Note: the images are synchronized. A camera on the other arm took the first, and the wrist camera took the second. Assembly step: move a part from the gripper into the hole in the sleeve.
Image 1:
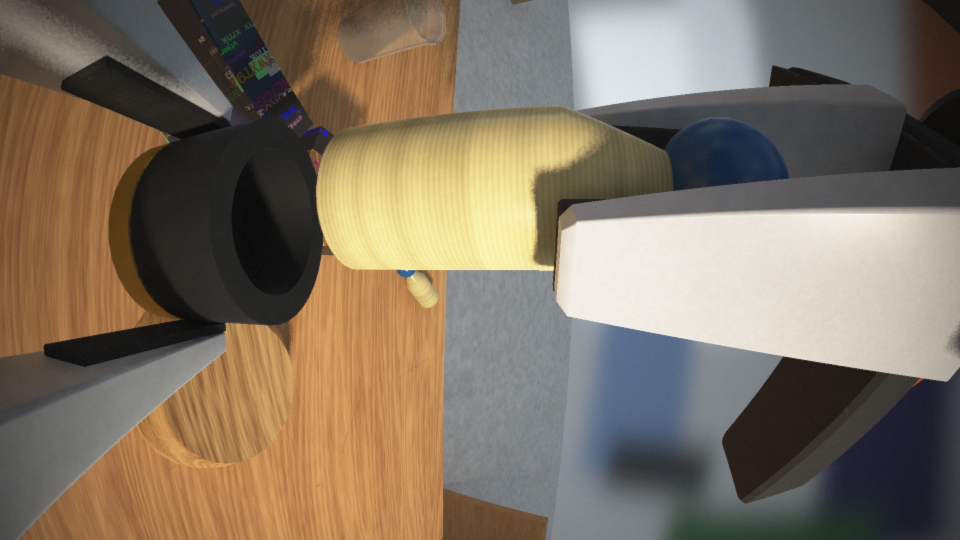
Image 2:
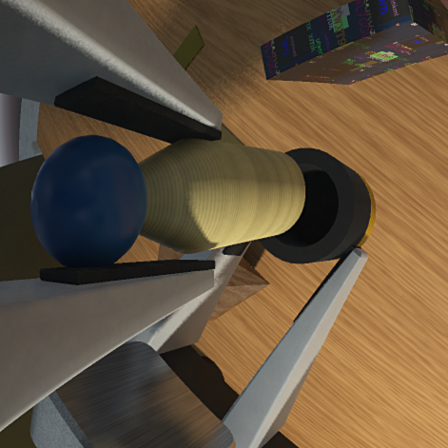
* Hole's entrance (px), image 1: (277, 221)
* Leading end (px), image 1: (355, 198)
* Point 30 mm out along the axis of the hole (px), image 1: (481, 210)
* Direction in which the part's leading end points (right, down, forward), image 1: [-0.97, 0.00, 0.23]
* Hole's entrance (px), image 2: (299, 205)
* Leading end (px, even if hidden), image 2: (270, 192)
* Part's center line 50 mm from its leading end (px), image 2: (72, 204)
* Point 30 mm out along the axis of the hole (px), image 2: (235, 190)
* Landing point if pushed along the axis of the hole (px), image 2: (293, 198)
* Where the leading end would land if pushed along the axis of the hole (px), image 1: (278, 204)
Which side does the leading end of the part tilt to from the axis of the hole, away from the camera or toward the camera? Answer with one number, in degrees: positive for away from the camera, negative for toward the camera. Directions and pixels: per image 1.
9
